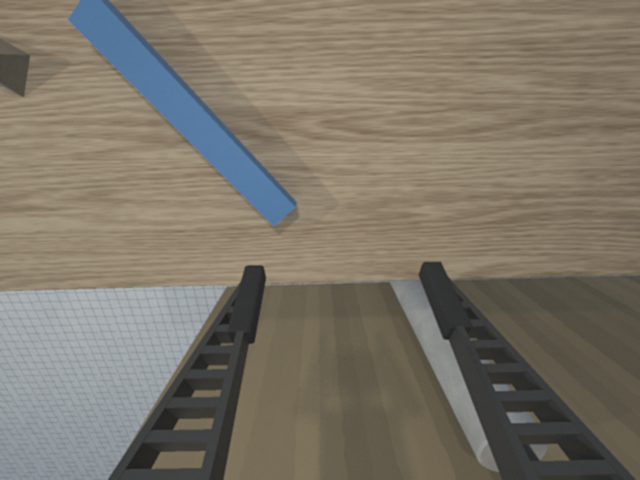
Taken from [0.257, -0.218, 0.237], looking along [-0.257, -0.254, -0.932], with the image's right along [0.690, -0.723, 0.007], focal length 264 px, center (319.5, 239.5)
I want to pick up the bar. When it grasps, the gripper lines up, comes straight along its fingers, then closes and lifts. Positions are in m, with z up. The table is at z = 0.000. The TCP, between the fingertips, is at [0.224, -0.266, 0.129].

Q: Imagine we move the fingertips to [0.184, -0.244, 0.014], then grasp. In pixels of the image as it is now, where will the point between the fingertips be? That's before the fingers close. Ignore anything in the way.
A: [281, 222]

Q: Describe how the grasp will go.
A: It slips out as the fingers close.

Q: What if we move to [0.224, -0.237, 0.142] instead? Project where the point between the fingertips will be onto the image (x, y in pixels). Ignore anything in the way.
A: [292, 239]

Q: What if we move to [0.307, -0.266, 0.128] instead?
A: [498, 127]

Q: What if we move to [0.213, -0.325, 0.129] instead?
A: [407, 352]

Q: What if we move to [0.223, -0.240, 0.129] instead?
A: [299, 235]

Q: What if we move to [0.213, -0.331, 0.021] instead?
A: [374, 266]

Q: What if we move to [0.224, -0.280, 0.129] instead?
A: [364, 288]

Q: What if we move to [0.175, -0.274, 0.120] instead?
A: [288, 328]

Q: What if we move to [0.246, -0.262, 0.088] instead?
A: [359, 206]
